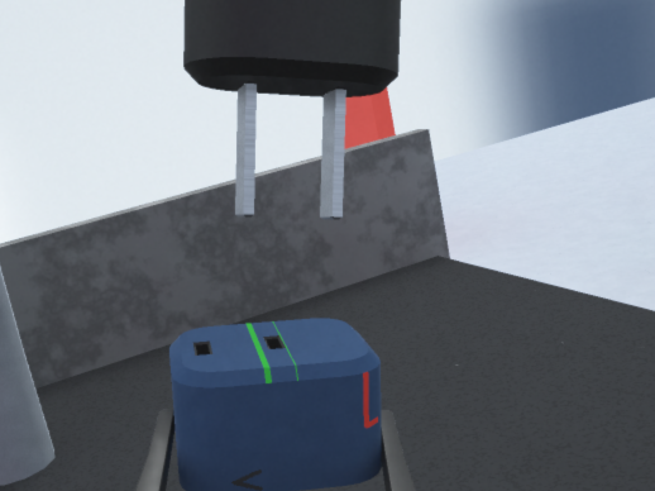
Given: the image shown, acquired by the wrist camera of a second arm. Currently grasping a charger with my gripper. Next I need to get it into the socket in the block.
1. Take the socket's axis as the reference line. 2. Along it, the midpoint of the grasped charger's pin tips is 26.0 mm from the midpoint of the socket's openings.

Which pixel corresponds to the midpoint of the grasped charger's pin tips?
(288, 218)
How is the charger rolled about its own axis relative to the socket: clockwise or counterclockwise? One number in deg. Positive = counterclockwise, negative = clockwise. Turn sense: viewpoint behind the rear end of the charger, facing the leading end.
5
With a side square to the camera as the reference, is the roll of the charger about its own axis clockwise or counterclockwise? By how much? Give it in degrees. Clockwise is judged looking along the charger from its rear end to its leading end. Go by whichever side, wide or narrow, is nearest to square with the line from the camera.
counterclockwise, 14°
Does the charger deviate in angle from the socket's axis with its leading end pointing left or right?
left
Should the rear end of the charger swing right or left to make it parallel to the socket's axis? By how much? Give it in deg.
left, 4°
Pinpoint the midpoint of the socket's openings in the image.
(238, 345)
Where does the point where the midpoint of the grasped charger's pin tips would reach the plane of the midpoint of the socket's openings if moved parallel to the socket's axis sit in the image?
(294, 390)
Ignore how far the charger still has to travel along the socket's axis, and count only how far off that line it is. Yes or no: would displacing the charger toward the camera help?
No
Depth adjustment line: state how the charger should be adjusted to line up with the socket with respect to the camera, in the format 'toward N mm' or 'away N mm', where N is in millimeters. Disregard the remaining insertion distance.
away 24.0 mm
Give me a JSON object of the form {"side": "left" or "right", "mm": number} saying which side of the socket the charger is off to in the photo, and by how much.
{"side": "right", "mm": 8.7}
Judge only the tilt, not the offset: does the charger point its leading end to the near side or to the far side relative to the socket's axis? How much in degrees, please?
near side, 9°
